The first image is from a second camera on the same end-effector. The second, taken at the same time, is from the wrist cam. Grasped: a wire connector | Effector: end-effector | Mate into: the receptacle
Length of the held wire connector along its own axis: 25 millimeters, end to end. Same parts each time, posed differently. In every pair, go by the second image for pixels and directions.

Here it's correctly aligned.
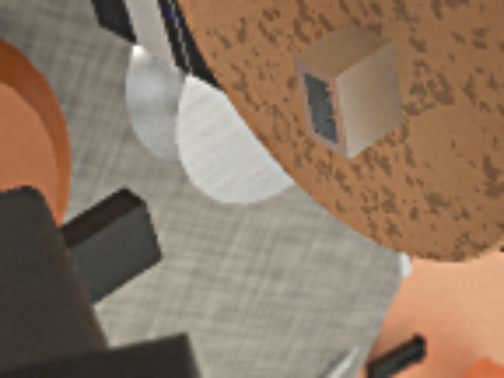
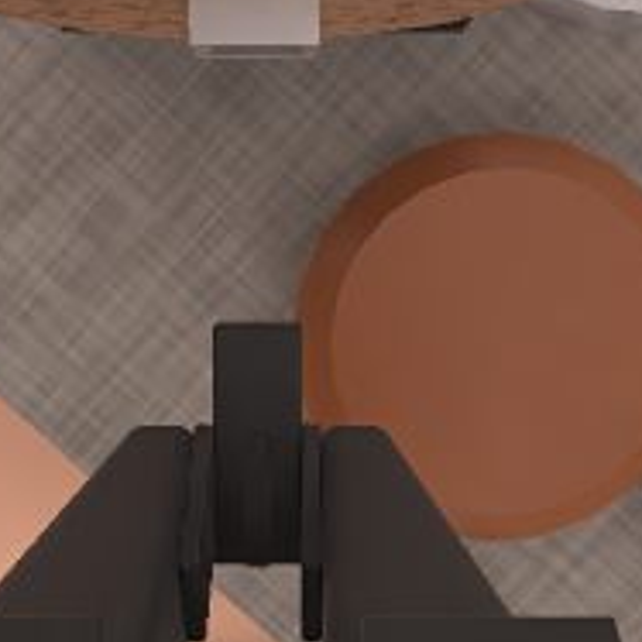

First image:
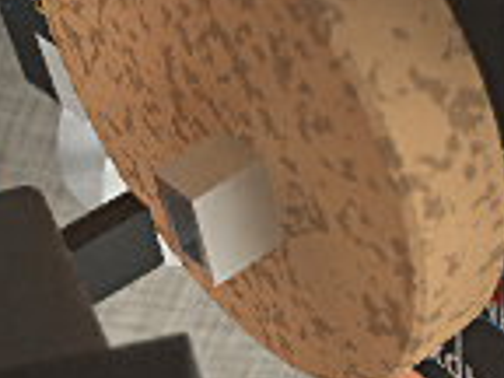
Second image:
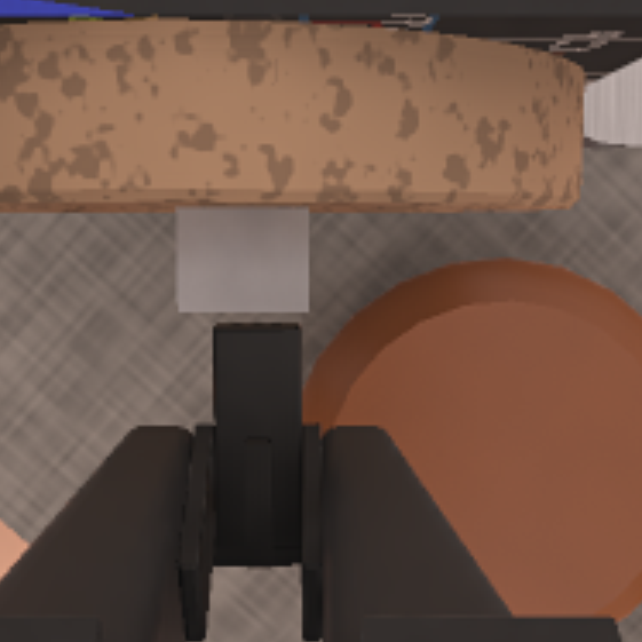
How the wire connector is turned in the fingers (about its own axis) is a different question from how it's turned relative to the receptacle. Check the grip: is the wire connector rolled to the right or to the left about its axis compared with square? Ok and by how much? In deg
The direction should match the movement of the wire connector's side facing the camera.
Right, 2°
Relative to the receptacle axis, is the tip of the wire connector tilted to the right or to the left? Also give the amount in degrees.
0°
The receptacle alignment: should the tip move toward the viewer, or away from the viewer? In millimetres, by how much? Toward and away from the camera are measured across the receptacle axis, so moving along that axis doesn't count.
Toward, 4.7 mm
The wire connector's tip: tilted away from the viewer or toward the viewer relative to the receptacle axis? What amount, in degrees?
Toward, 2°
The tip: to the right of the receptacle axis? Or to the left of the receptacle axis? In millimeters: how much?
Right, 1.1 mm
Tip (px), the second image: [257, 324]
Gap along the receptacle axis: 2.0 mm
